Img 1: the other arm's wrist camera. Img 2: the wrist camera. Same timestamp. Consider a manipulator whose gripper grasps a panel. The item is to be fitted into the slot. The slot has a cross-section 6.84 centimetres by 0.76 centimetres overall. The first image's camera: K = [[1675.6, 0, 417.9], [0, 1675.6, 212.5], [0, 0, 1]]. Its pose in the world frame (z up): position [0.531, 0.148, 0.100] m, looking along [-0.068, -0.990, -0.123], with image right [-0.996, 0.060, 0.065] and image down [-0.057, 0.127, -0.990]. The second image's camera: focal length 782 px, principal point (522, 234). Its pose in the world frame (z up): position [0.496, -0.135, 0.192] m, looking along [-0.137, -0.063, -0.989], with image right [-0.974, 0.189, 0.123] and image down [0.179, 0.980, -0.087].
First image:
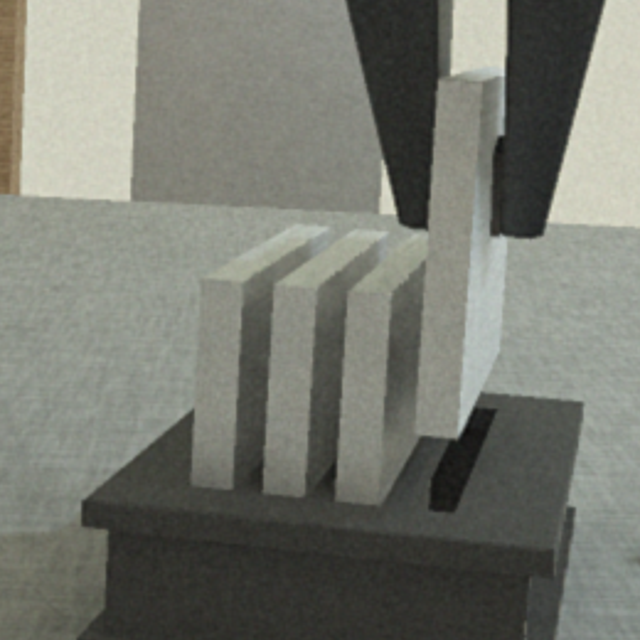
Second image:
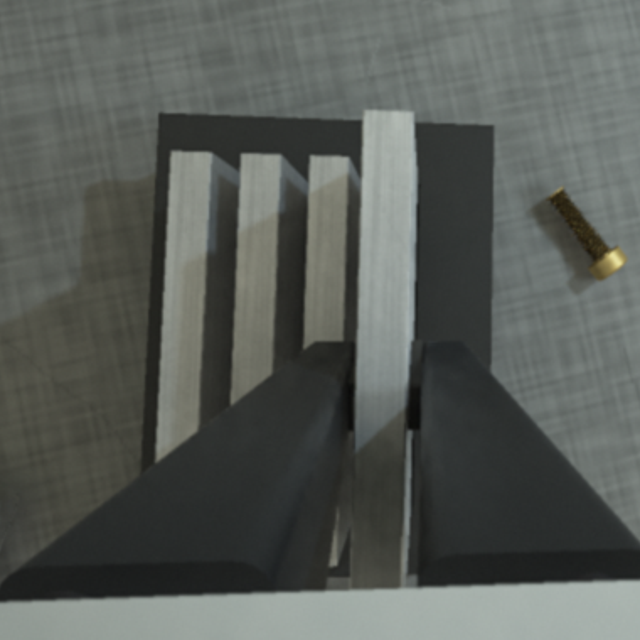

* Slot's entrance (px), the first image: (456, 452)
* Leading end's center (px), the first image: (461, 389)
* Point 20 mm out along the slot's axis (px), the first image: (464, 336)
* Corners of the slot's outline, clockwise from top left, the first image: (458, 405), (498, 408), (455, 513), (404, 508)
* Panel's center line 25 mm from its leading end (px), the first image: (472, 242)
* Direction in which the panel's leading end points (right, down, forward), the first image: [-0.07, 0.99, 0.12]
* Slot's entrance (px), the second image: (397, 346)
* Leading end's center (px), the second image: (396, 347)
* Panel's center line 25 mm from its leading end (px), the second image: (391, 356)
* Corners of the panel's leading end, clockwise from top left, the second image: (383, 175), (417, 176), (409, 525), (375, 526)
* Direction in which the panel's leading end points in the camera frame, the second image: [-0.12, 0.09, 0.99]
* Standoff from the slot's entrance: 11.0 mm
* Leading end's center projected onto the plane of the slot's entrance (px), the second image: (398, 344)
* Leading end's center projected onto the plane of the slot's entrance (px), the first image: (457, 452)
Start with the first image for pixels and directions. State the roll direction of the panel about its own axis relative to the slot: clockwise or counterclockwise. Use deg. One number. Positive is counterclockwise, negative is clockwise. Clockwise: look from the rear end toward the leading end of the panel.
0
